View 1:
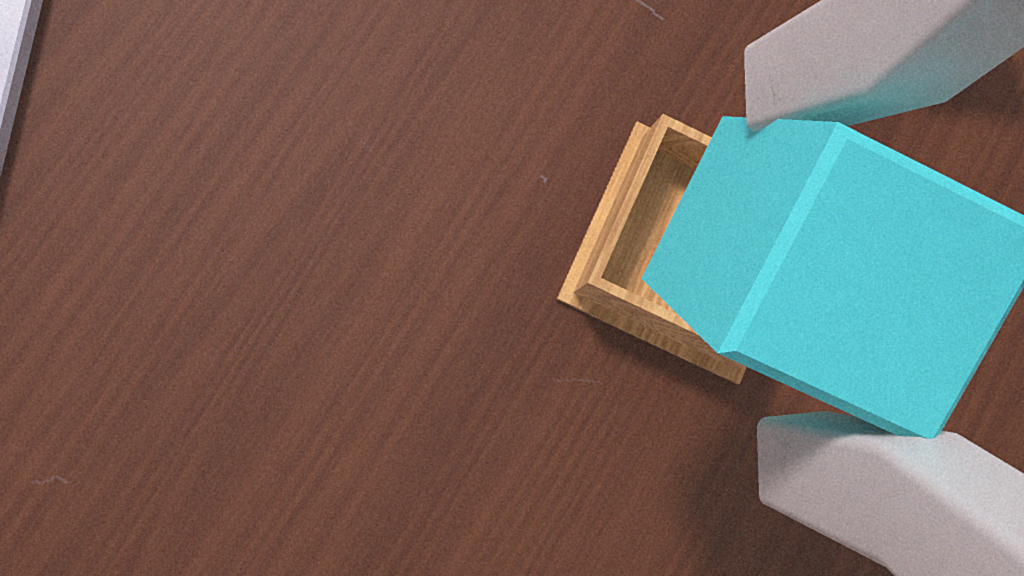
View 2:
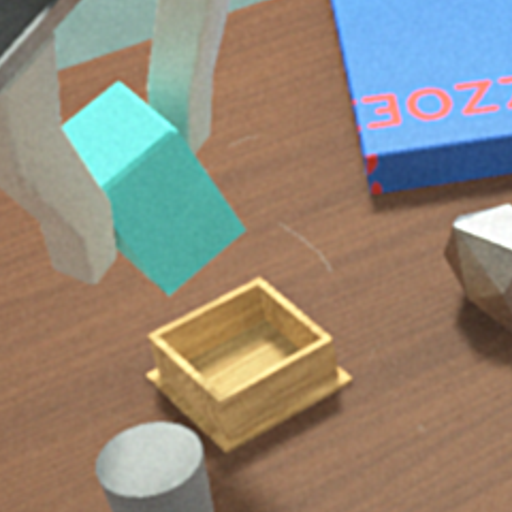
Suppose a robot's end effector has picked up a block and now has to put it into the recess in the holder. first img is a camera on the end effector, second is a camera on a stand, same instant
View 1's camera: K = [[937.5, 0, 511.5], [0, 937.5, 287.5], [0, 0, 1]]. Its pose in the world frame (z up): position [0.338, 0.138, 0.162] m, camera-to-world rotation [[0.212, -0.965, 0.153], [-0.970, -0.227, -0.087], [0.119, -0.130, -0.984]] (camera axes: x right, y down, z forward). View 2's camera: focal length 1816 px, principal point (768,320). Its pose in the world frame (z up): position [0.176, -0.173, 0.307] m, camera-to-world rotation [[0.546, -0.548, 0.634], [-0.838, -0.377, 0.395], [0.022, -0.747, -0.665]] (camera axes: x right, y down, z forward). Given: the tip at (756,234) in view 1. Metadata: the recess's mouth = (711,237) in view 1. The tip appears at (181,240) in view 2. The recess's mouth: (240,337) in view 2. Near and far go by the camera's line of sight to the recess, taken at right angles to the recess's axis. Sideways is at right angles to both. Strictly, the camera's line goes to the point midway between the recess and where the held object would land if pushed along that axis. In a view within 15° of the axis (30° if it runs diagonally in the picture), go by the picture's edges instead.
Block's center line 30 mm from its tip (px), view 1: (856,279)
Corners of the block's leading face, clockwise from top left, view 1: (723,127), (863,196), (788,337), (650,273)
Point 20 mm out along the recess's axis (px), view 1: (759,211)
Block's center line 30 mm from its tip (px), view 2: (120,158)
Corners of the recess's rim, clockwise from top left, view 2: (157,335), (257,283), (323,338), (221,394)
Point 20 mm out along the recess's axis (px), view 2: (225,271)
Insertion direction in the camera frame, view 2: [-0.02, 0.75, 0.66]
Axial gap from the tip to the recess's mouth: 32 mm
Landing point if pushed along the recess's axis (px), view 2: (207,346)
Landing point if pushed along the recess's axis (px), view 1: (681,272)
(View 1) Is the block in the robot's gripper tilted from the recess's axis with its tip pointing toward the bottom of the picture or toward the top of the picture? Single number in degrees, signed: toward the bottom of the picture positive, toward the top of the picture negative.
-14.7
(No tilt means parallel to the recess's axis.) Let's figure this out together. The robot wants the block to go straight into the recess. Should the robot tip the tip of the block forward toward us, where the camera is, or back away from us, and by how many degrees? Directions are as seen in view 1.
Forward toward us, 12.2 degrees.
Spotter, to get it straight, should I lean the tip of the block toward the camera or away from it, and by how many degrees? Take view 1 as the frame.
Toward the camera, 12.2°
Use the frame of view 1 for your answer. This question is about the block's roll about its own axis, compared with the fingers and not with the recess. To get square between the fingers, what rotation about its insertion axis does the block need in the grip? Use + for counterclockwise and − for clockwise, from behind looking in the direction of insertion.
26.7°
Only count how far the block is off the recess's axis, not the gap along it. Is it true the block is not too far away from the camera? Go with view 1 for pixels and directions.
Yes
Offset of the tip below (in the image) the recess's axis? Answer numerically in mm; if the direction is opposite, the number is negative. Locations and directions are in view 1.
3
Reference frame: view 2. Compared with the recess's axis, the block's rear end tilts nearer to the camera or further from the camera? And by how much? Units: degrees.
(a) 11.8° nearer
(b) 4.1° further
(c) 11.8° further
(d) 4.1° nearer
a
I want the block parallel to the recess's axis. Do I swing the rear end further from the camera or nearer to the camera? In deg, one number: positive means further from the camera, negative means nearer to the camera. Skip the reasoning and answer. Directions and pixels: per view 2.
11.8
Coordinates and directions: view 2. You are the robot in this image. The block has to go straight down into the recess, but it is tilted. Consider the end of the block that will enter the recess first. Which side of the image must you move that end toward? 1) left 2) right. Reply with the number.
1
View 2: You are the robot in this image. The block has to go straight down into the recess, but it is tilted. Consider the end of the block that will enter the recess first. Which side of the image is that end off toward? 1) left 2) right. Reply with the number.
2
